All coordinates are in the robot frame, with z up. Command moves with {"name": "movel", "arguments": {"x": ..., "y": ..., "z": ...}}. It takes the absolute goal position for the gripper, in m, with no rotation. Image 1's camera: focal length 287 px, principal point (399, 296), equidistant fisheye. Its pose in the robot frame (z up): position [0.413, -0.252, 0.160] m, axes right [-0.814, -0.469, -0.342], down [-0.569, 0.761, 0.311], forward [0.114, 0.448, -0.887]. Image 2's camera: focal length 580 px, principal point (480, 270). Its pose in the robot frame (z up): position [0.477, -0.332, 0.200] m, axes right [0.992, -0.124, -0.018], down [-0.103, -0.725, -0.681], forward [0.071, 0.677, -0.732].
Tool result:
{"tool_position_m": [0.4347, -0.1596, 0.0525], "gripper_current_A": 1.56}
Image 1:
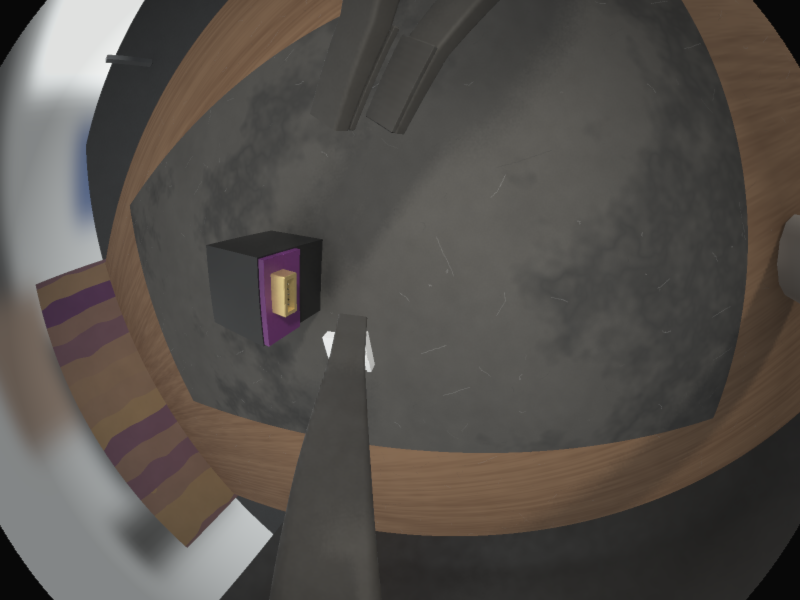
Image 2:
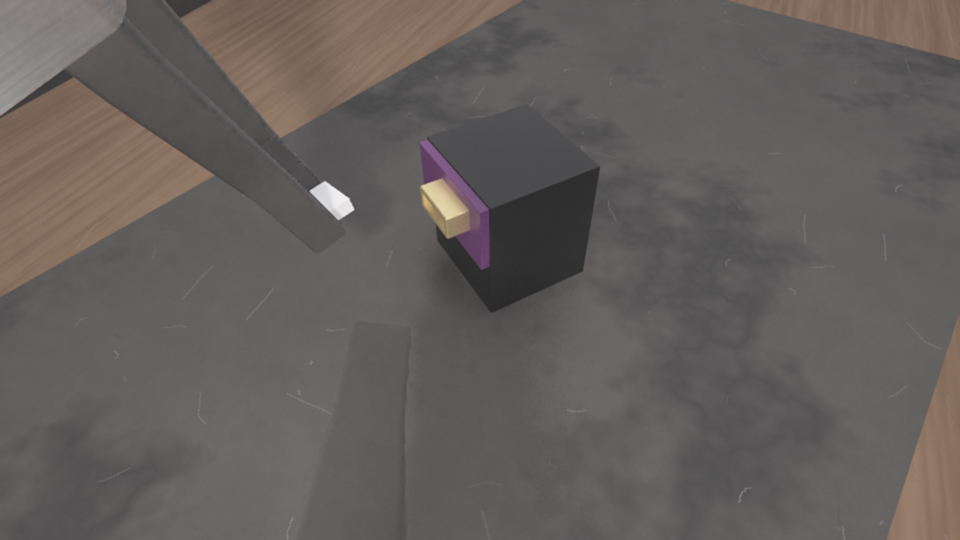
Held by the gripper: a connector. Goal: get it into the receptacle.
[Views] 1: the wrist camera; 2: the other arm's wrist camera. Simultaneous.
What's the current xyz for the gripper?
[0.4347, -0.1596, 0.0525]
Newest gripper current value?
1.56 A
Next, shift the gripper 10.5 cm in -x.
{"name": "movel", "arguments": {"x": 0.3297, "y": -0.1596, "z": 0.0525}}
